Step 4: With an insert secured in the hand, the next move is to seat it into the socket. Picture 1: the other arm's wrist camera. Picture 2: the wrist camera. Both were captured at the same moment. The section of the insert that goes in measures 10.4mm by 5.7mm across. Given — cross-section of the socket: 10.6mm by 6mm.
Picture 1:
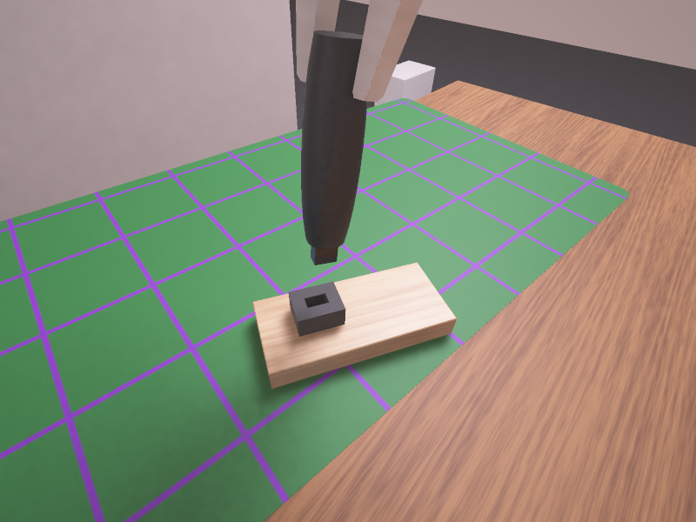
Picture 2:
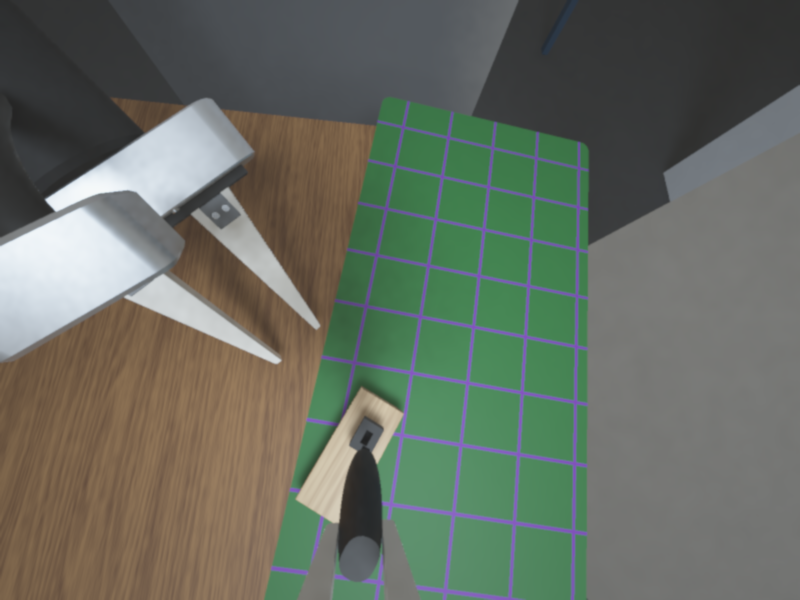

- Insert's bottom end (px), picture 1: [323, 259]
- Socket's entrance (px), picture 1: [316, 300]
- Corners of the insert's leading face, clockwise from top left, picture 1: [311, 258], [331, 254], [336, 261], [314, 265]
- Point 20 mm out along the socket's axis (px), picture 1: [315, 272]
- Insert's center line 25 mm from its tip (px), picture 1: [327, 210]
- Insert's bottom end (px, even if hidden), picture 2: [362, 453]
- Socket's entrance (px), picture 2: [366, 438]
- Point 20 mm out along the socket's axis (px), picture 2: [366, 445]
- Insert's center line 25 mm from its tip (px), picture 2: [362, 473]
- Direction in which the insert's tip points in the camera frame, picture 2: [-0.11, 0.09, 0.99]
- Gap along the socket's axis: 27 mm
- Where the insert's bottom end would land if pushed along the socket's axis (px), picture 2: [363, 442]
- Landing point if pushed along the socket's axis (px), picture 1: [324, 298]

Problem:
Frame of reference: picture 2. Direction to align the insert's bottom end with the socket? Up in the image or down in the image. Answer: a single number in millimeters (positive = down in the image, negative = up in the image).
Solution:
-3

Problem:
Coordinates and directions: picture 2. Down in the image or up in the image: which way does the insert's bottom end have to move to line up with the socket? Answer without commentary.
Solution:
Up

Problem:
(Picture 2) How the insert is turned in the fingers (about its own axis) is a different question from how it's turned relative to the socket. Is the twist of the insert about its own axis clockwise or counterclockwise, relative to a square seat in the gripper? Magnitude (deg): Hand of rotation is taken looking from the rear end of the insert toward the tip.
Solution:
27.6° clockwise

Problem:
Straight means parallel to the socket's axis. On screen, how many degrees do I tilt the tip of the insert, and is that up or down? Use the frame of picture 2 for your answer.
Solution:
7.4°, down

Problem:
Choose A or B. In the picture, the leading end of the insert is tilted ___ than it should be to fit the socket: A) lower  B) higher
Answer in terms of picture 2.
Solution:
B

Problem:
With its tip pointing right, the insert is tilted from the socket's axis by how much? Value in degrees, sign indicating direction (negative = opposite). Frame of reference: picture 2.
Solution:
-1.0

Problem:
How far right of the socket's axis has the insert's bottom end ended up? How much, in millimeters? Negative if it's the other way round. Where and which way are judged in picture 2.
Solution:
-2

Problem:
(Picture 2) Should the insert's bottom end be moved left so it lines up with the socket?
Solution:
No

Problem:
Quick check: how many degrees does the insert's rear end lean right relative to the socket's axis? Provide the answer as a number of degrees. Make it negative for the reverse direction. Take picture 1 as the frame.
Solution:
4.4

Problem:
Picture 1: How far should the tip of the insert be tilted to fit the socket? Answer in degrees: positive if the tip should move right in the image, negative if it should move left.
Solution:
+4.4°
